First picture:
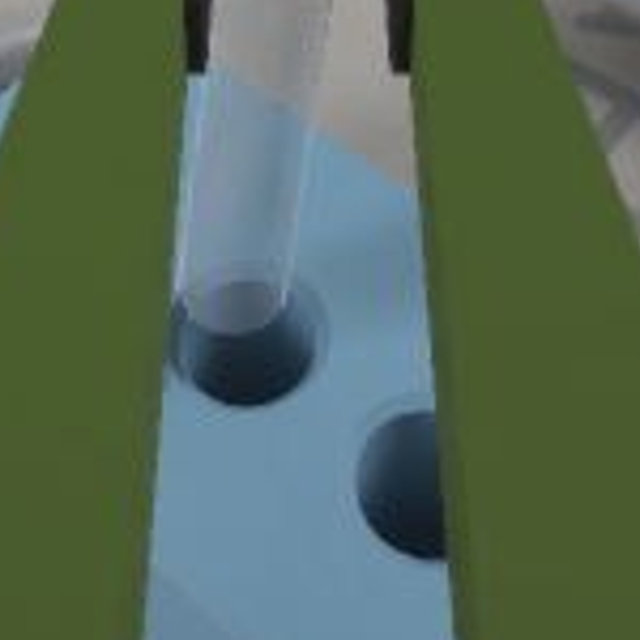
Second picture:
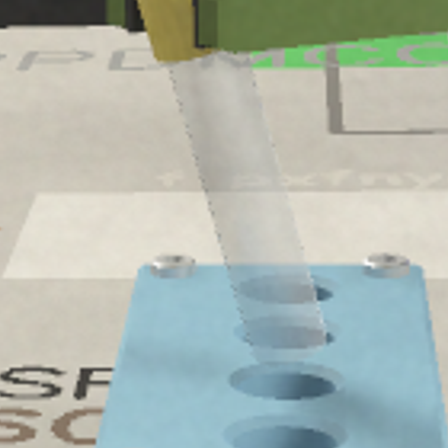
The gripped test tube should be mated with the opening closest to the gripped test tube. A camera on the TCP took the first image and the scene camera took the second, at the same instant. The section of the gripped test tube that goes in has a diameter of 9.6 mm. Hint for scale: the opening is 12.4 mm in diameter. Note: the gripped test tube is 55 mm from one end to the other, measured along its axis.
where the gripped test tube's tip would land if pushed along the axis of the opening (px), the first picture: [231, 327]
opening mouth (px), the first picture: [248, 333]
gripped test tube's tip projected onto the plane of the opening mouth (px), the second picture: [291, 384]
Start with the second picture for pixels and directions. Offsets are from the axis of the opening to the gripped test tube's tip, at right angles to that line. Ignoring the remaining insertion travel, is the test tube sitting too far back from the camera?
No.
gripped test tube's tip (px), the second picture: [291, 350]
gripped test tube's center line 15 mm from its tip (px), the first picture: [250, 154]
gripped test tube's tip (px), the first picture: [230, 297]
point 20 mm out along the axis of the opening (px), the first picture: [243, 184]
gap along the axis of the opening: 4 mm
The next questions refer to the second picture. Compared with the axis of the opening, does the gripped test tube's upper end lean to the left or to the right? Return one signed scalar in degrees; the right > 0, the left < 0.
-15
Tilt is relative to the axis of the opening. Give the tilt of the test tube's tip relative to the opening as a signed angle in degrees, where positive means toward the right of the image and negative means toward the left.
+15°
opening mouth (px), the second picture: [286, 380]
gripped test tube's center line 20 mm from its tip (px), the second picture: [248, 203]
